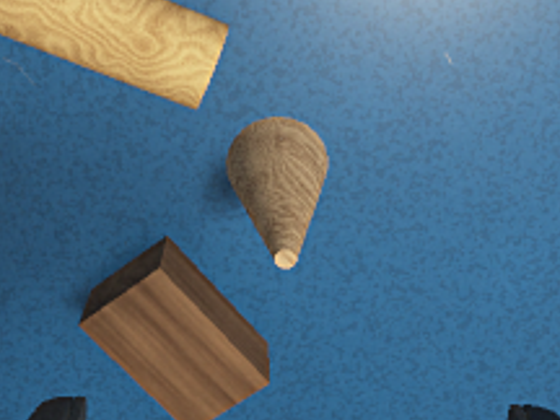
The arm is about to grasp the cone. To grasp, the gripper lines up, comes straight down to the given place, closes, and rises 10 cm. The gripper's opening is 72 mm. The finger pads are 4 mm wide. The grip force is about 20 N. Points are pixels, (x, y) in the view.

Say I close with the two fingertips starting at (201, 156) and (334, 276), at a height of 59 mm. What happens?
It's held firmly, and lifts cleanly.
